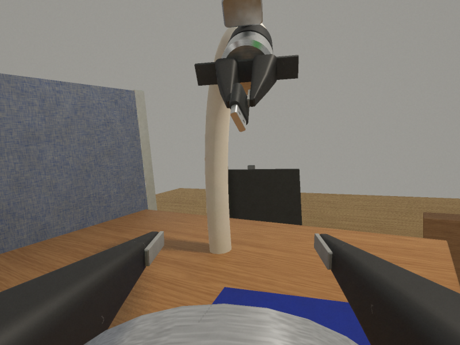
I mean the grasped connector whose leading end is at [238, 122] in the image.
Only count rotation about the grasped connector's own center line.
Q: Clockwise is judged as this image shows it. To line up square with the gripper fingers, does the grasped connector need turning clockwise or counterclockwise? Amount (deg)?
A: clockwise, 19°

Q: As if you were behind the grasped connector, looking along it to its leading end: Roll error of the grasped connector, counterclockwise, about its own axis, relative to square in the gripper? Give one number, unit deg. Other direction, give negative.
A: -19

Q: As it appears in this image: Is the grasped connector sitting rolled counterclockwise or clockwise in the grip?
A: counterclockwise

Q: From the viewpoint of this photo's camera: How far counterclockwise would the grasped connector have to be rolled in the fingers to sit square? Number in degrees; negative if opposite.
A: -19
